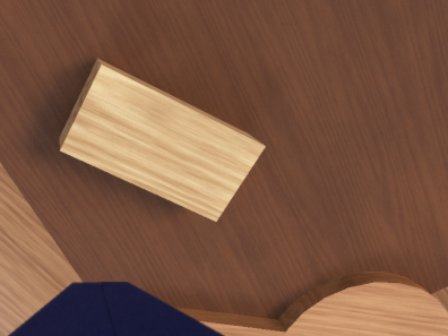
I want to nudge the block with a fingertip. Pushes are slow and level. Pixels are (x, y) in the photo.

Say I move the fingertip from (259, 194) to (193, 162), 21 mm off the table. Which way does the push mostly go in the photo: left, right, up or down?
left

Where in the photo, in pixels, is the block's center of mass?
(158, 141)

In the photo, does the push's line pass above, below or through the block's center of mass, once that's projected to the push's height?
Through it

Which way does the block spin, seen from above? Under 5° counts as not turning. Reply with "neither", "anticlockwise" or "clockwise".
neither
